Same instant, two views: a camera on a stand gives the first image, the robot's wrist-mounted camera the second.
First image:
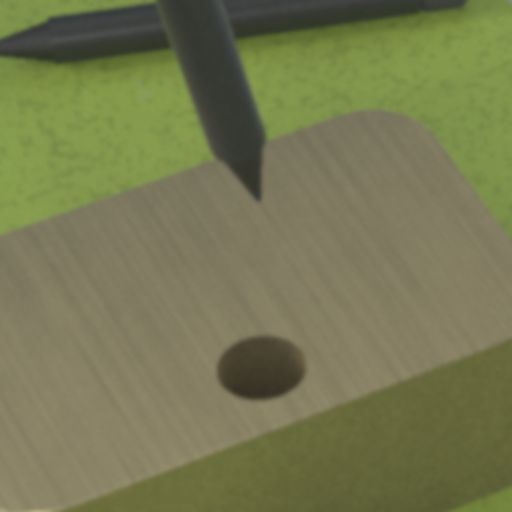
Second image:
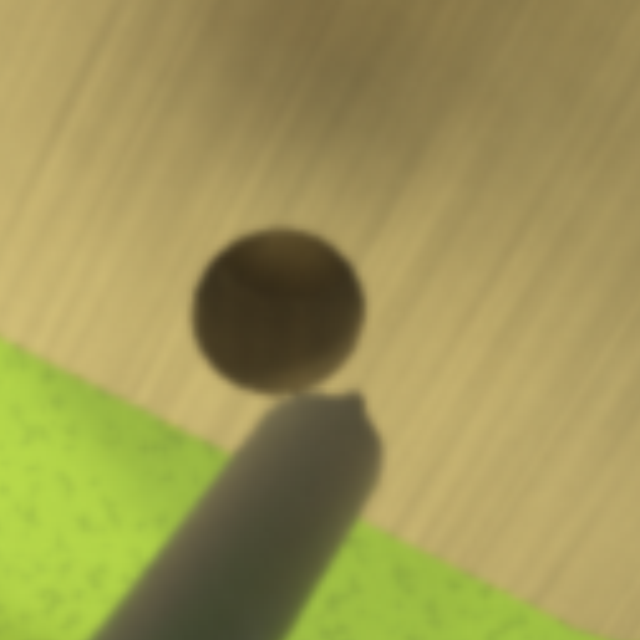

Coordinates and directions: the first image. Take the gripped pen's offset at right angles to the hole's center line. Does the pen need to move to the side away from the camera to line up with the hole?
No
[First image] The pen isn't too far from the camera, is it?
Yes, it is.
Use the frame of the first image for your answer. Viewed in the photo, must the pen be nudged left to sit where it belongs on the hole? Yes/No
Yes
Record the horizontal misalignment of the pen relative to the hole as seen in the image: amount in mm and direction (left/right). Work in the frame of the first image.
3 mm right
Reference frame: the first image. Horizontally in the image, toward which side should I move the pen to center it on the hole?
The left.
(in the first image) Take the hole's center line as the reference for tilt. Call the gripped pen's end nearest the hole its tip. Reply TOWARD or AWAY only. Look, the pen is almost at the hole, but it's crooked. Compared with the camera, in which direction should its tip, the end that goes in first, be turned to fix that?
TOWARD
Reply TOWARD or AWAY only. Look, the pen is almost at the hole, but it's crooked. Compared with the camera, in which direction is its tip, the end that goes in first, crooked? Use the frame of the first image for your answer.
AWAY
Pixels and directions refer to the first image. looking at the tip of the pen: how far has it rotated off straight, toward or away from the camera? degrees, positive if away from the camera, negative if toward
+7°
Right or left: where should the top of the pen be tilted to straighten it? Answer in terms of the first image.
right
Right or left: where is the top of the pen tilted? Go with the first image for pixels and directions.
left
